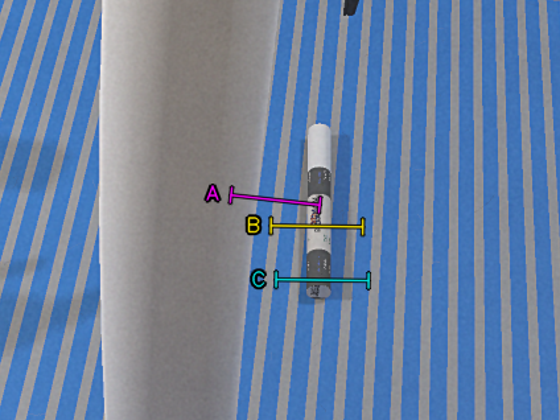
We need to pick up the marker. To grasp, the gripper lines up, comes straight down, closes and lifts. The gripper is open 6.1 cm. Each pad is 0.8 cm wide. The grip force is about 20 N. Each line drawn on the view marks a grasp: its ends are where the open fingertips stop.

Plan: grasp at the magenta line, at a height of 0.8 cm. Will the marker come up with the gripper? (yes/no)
no
